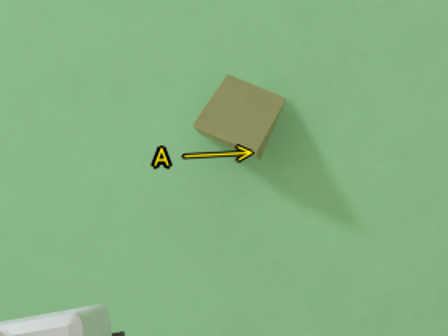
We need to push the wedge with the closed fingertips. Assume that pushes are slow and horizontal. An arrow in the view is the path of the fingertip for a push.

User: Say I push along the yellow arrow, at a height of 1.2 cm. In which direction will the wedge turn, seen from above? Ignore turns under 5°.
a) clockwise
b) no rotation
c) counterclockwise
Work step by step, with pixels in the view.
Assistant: The push goes from (184, 156) to (251, 152).
In the view, it goes mostly right.
The center of mass is at (238, 122).
The push's line passes below the center of mass.
Pushing right, below the center of mass, turns it counterclockwise.
Answer: c
